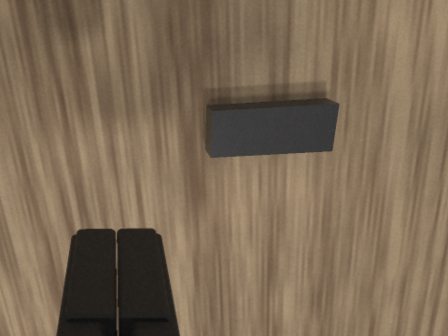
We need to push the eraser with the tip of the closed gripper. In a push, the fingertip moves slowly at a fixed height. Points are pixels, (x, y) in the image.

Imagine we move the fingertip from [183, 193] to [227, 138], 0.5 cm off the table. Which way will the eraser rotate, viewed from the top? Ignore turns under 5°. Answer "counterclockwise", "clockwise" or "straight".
clockwise

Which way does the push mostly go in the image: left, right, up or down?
up
